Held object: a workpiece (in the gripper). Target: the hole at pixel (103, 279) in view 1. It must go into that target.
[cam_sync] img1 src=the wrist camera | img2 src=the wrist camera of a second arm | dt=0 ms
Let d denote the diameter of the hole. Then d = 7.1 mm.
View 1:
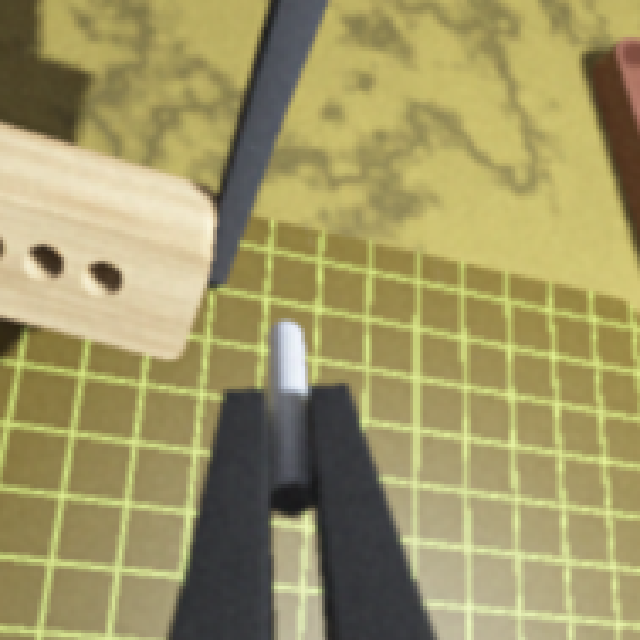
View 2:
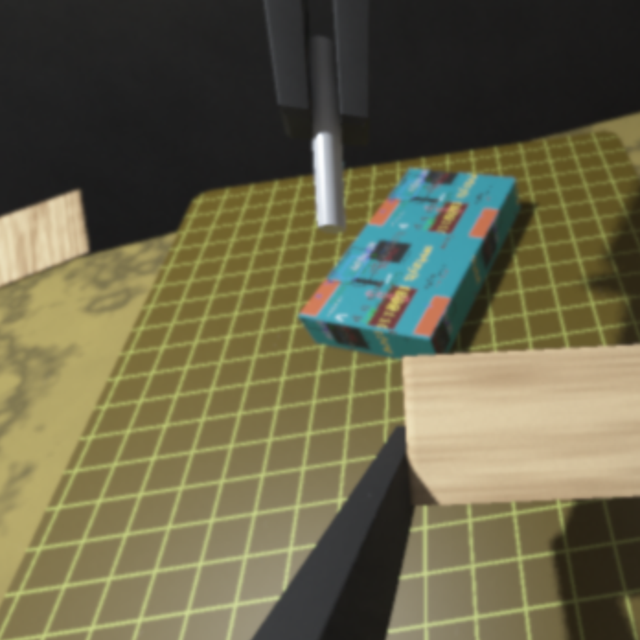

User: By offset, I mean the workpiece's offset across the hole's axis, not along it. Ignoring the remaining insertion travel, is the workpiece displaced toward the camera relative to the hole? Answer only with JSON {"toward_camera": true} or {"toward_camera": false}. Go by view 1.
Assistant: {"toward_camera": true}

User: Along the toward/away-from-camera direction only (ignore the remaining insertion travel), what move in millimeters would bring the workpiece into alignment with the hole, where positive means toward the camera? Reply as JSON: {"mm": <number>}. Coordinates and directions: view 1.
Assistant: {"mm": -9.1}

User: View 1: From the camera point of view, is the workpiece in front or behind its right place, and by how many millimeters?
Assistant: In front, 9.1 mm

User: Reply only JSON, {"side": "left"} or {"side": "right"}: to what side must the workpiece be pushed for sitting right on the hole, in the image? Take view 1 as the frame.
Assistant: {"side": "left"}

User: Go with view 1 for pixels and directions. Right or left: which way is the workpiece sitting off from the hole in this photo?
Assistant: right

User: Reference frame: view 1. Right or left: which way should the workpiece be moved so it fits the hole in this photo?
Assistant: left
